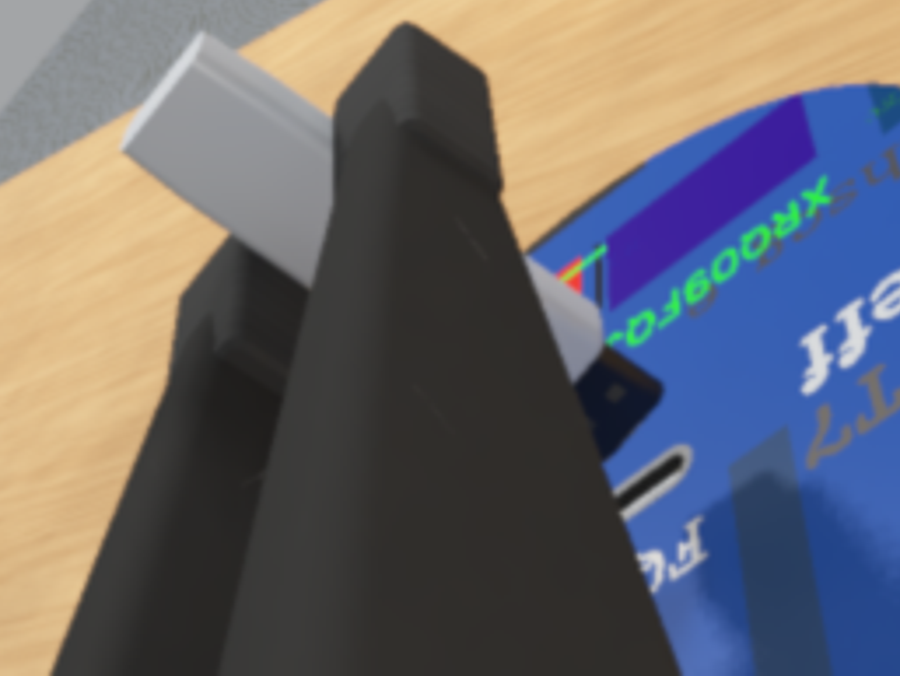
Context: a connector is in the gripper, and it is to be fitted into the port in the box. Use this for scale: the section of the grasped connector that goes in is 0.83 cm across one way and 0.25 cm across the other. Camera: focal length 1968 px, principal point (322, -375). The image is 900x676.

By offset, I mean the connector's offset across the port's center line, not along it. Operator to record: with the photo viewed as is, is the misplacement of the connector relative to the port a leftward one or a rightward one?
Rightward
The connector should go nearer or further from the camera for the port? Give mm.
Further, 5 mm.
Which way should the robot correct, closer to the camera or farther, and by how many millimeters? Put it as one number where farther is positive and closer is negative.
+5 mm
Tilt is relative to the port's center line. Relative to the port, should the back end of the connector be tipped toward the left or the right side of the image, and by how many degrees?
Toward the right side, 10 degrees
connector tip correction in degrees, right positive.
-10
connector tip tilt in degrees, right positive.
10
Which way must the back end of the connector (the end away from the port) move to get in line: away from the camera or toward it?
Toward it
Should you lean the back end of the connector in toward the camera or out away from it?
toward
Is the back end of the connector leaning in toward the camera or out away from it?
away
